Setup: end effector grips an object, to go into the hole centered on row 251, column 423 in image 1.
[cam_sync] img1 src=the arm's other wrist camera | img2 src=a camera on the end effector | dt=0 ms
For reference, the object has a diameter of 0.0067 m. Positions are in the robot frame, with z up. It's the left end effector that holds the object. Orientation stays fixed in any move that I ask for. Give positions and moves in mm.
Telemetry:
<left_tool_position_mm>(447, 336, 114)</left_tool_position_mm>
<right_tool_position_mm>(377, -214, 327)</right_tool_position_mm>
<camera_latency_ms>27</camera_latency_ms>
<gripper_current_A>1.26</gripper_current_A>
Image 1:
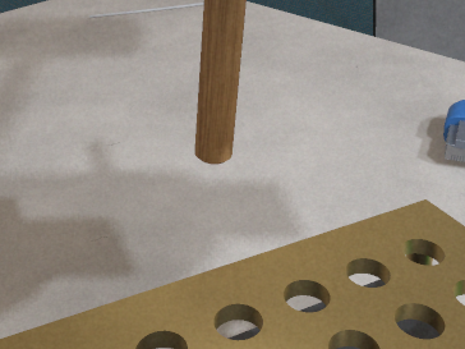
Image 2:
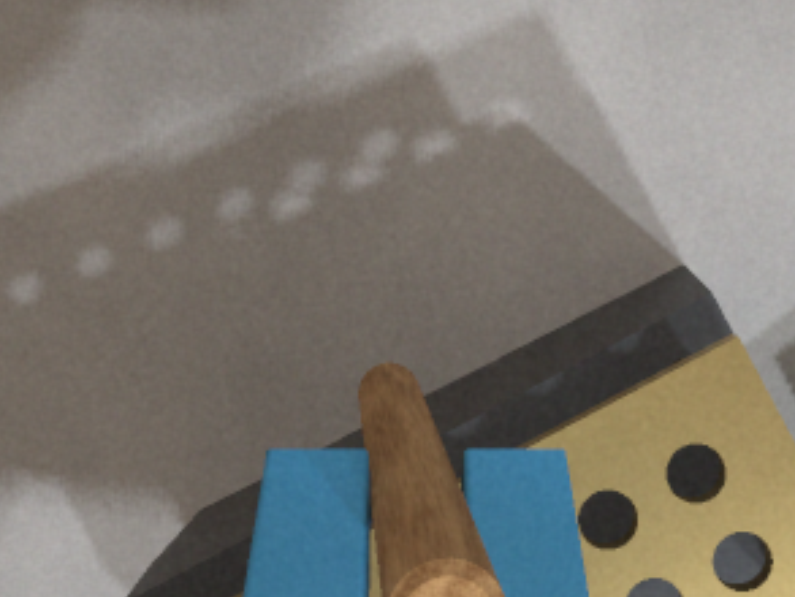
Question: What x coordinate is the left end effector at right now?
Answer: 447
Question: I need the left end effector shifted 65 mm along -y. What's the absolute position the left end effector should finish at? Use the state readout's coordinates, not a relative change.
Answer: (447, 271, 114)
